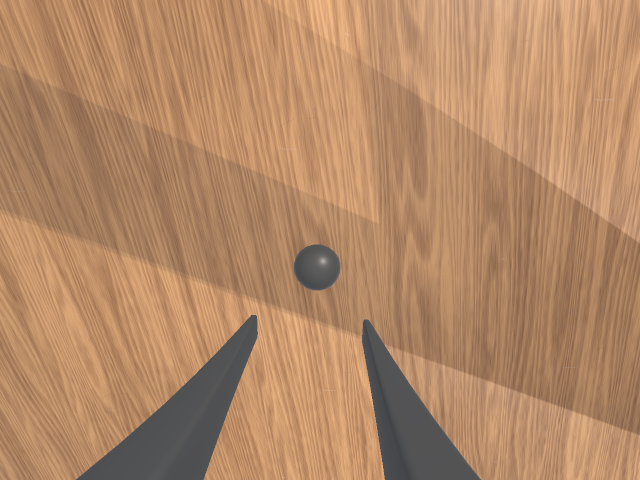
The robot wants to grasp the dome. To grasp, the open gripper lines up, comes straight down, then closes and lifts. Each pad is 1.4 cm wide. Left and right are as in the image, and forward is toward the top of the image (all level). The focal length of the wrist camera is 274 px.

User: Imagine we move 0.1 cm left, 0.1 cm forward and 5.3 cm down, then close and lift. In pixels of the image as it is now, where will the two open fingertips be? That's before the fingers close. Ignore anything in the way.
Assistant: (274, 282) and (353, 285)

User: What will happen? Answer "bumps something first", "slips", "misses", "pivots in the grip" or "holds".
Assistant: slips

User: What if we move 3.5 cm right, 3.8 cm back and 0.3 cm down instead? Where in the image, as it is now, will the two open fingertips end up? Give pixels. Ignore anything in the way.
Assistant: (322, 381) and (420, 385)

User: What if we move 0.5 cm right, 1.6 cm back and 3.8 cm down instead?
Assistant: (280, 314) and (362, 317)

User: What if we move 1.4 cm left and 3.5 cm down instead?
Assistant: (250, 294) and (335, 297)

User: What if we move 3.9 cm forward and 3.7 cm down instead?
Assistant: (268, 237) and (358, 240)

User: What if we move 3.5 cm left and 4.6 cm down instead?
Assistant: (225, 287) and (304, 290)

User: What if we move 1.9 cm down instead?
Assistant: (265, 306) and (358, 310)
